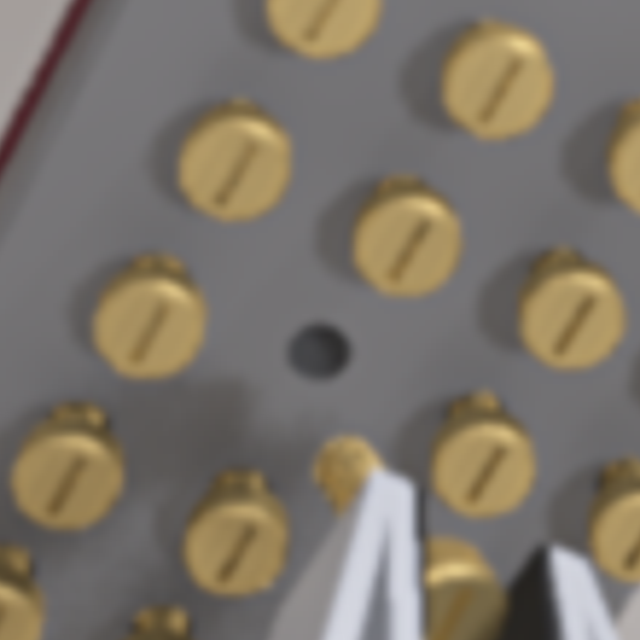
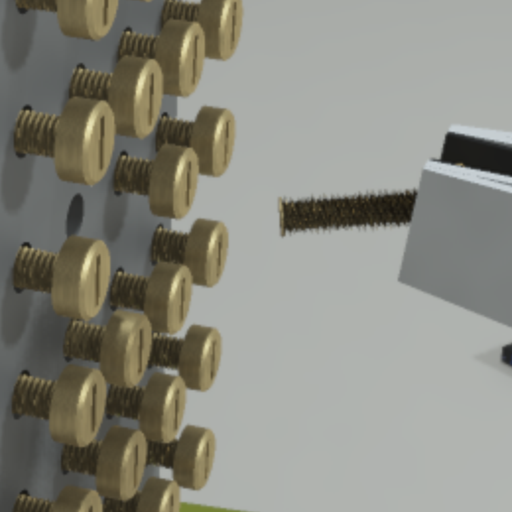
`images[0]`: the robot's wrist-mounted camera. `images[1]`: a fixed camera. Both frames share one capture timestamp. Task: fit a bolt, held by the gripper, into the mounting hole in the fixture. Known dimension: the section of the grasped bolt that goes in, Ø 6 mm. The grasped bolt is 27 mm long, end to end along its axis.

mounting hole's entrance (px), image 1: [319, 352]
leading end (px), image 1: [342, 463]
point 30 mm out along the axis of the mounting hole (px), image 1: [323, 507]
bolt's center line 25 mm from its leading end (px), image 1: [440, 618]
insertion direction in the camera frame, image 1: [-0.10, -0.27, 0.96]
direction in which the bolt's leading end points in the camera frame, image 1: [-0.40, -0.26, 0.88]
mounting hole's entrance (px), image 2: [74, 217]
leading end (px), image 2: [279, 216]
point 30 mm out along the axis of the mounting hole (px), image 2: [268, 250]
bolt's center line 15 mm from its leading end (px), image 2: [385, 209]
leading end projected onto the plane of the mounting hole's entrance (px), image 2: [73, 182]
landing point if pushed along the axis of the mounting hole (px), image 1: [335, 306]

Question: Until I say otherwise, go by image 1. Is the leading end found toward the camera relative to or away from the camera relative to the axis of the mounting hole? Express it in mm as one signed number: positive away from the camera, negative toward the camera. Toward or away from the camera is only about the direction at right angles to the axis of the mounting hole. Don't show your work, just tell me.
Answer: -5.7

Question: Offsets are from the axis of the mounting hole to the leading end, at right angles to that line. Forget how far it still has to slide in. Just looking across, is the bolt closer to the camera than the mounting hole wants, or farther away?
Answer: closer

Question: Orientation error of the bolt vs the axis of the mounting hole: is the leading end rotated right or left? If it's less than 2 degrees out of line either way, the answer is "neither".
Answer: left

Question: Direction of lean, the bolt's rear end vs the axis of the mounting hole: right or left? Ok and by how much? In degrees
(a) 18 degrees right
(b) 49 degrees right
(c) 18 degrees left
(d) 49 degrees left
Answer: a

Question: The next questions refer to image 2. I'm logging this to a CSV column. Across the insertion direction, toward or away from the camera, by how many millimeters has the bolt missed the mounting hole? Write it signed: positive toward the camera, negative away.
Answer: 3.3

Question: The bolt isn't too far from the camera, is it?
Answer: No, it isn't.
